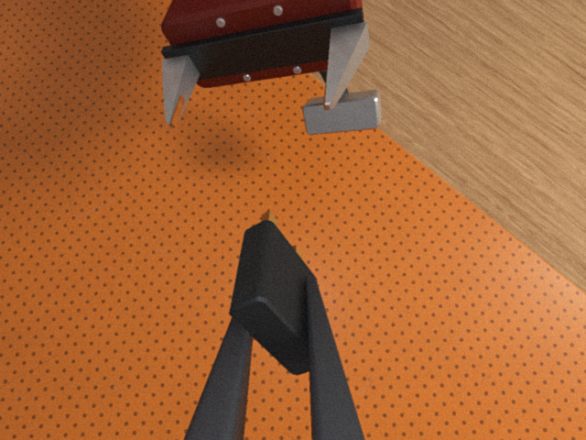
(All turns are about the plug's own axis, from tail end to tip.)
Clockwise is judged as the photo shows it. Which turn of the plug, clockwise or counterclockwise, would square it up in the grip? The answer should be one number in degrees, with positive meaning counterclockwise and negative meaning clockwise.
-30
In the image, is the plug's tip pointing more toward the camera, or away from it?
away
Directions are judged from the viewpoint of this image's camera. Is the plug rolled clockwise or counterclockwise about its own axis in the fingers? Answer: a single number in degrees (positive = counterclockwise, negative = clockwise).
30
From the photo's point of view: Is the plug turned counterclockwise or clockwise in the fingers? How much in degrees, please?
counterclockwise, 30 deg
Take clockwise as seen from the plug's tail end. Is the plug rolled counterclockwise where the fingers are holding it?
yes
